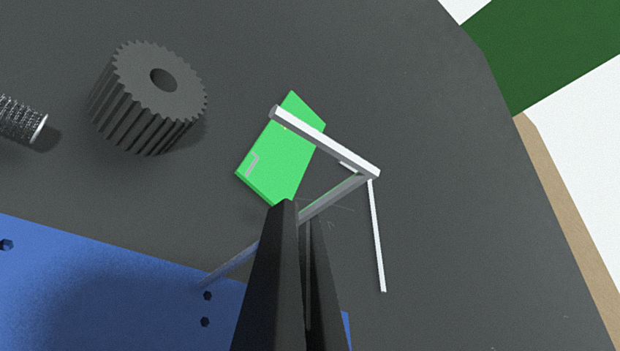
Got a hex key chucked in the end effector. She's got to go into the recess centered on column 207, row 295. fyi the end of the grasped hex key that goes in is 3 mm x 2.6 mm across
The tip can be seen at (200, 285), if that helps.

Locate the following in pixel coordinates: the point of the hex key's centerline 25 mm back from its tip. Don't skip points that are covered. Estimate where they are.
(243, 256)
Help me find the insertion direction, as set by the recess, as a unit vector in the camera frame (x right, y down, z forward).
[-0.67, 0.48, 0.56]
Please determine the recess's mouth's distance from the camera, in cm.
14.4 cm
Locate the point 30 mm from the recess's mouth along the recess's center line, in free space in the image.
(263, 262)
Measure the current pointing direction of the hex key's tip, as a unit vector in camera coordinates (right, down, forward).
[-0.65, 0.49, 0.58]
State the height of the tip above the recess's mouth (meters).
0.002
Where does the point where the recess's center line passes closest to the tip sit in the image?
(210, 293)
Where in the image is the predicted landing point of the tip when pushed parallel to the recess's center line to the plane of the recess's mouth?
(197, 287)
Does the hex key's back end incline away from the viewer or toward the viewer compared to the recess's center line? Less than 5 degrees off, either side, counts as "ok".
ok
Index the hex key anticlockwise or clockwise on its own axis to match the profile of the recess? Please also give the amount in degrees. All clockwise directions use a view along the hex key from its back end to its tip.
Can't tell exactly from this view: probably between 21 degrees clockwise and 9 degrees anticlockwise. I'd look again from closer, or from another side.
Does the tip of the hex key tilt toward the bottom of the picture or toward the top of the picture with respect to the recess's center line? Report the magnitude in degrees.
1 degree down
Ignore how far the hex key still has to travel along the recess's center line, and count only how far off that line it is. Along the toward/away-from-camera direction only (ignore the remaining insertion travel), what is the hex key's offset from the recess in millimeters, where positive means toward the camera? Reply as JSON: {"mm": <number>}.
{"mm": 2}
